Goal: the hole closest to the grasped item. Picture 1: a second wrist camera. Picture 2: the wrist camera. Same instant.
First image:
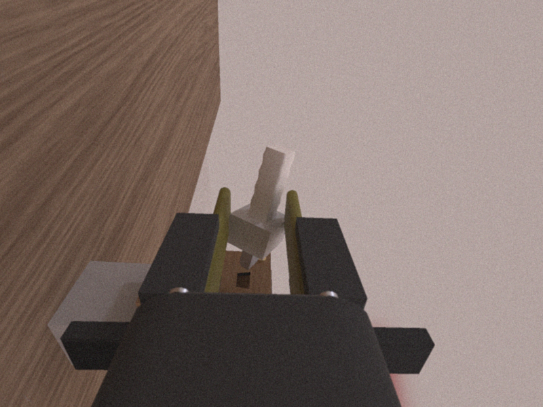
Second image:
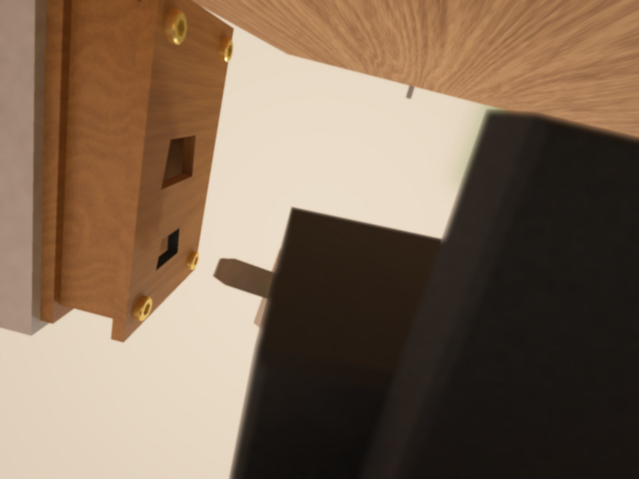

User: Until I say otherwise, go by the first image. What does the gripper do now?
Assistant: Swing the grasped item's back end 11° left and 12° to the near side, pivoting on its tip. Turn it 28° counterclockwise, as seen from its back end. Move the grasped item 2 mm left. Then guide it straight in.
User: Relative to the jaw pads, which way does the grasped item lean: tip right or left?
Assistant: left
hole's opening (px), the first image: (243, 280)
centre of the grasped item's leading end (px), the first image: (247, 265)
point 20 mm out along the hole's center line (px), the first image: (244, 253)
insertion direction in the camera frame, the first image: [-0.09, 0.82, 0.57]
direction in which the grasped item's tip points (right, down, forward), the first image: [-0.27, 0.89, 0.36]
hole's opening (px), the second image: (169, 247)
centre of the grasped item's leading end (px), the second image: (216, 267)
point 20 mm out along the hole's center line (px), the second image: (251, 269)
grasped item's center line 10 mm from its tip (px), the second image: (256, 280)
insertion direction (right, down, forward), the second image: [-0.97, -0.26, -0.01]
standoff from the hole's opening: 12 mm
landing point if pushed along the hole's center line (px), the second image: (168, 254)
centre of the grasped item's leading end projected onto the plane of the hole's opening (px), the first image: (246, 280)
